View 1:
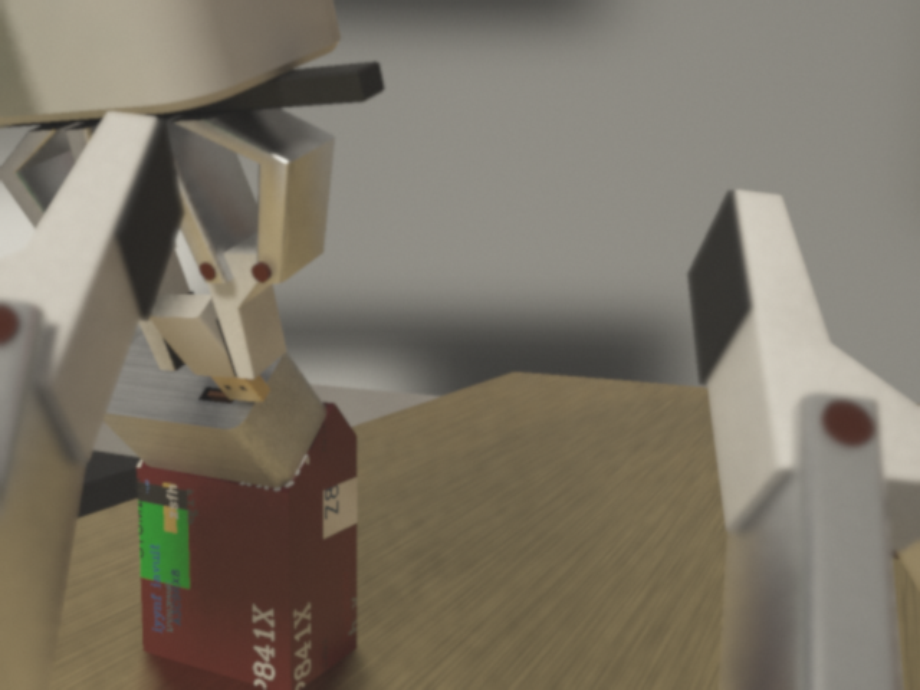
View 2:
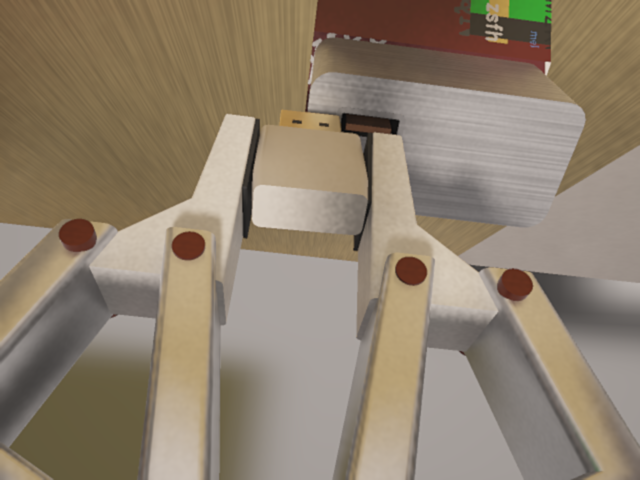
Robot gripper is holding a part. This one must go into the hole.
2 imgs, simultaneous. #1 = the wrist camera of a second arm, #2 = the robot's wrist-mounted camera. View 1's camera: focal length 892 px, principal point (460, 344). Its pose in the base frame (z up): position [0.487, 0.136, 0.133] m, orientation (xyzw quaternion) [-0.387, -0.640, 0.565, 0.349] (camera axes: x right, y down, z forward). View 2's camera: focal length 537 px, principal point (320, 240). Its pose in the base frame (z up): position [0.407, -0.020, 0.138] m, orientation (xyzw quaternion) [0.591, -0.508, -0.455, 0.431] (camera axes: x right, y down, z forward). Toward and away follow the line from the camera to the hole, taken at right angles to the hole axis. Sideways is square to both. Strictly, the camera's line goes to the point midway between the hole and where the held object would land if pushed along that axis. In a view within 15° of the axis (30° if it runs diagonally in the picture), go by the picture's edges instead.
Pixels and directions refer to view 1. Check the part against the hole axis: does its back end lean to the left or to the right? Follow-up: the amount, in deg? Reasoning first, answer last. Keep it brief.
Tip at (250, 394)
30 mm back along its center line: (189, 318)
If it were straight, that would be at (192, 319)
The difference has a component of 1.3 px to the left
At about 4.2 px/mm, that's 1.3 / 4.2 = 0.3 mm
Its back end leans asin(0.3 / 30) = 1° that way, so its tip points to the right
So: 1° left

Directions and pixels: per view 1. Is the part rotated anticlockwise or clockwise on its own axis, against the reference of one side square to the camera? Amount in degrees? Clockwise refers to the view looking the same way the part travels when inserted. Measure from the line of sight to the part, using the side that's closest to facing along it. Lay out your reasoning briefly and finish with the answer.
Across its tip, its midline runs from (246, 401) to (254, 388)
Square to the camera, that would run from (243, 399) to (257, 389)
So it's rolled about 33° anticlockwise
So: 33° anticlockwise

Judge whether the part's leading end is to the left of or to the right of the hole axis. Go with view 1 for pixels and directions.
Right

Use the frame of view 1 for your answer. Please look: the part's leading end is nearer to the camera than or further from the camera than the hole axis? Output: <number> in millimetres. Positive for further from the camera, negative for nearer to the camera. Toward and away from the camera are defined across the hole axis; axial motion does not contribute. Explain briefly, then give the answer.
View 1: tip at (250, 394), hole at (218, 395)
View 2: tip at (309, 122), hole at (369, 126)
Let g be the gap along the axis, d the offset away from view 1's camera, and s the offset to the right in view 1
s ≈ 6.6 mm
In view 1 it looks -5.0 mm out along the axis: 0.78 g + 0.63 d - 0.01 s = -5.0
In view 2 it looks -12.1 mm across the axis (right is positive): 0.65 d - 0.76 s = -12.1
Solving: g = 2.5 mm, d = -10.9 mm
So: -10.9

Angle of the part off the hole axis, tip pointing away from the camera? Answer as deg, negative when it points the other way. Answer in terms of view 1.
-3

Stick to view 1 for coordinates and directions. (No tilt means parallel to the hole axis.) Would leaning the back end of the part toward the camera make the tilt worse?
No
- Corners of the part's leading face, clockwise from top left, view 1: (237, 386), (271, 389), (263, 402), (229, 399)
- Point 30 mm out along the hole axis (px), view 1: (159, 323)
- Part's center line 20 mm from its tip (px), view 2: (309, 167)
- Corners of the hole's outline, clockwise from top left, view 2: (342, 112), (400, 119), (395, 140), (338, 133)
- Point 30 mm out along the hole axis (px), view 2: (378, 196)
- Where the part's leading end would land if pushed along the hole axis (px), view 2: (309, 118)
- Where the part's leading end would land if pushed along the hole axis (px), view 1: (254, 400)

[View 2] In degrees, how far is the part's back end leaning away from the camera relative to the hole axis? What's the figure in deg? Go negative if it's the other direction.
1
